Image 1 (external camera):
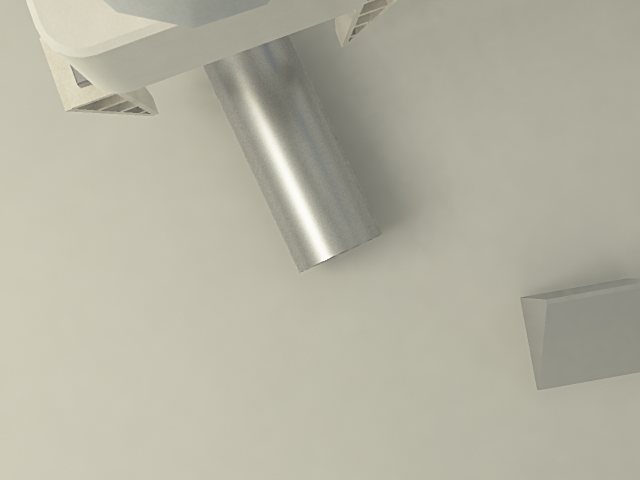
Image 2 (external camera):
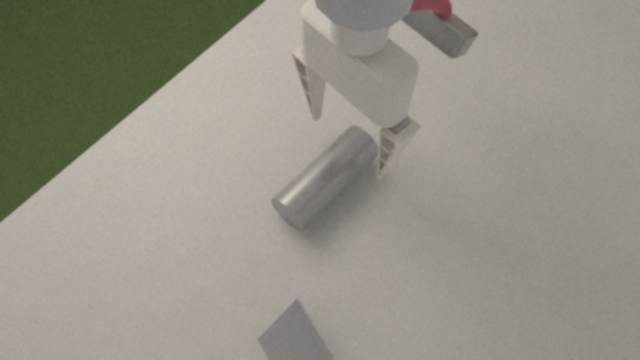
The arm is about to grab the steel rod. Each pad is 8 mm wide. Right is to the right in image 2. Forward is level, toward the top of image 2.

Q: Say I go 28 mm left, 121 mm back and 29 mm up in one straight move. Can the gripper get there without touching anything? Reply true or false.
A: true
